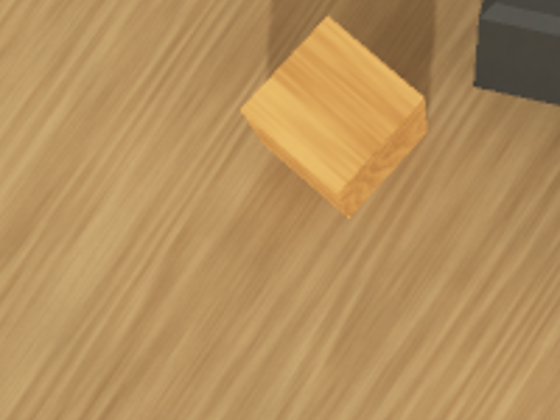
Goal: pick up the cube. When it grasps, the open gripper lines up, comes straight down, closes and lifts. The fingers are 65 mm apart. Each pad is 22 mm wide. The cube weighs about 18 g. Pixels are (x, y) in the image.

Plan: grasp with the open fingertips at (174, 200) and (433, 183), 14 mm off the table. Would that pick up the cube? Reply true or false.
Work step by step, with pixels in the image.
Way in: clear.
The fingers overlap it by 18 mm from their tips.
They meet a corner or a slope.
That's too steep for friction to hold.
Answer: false
